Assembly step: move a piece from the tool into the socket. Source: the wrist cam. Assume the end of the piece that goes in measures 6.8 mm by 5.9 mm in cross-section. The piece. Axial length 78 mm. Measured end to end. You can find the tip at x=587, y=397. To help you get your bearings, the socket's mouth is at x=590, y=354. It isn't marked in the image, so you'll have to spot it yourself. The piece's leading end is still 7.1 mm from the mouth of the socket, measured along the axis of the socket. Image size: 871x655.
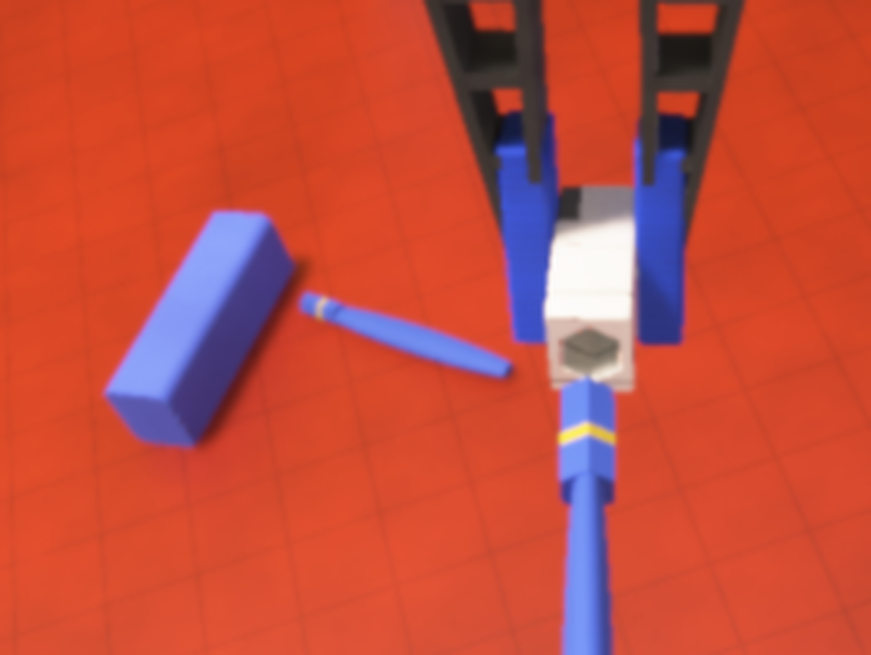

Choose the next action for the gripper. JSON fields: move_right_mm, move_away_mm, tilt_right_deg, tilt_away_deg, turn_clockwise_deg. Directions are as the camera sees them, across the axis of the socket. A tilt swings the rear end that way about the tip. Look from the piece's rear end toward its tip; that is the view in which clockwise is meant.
{"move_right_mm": -0.1, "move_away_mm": 0.0, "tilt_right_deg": -3, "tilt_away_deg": -2, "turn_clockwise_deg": -3}
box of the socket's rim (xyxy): [560, 328, 620, 379]
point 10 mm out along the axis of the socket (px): x=585, y=416
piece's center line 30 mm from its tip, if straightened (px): x=571, y=608
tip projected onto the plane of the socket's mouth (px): x=591, y=354
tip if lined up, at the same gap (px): x=587, y=397
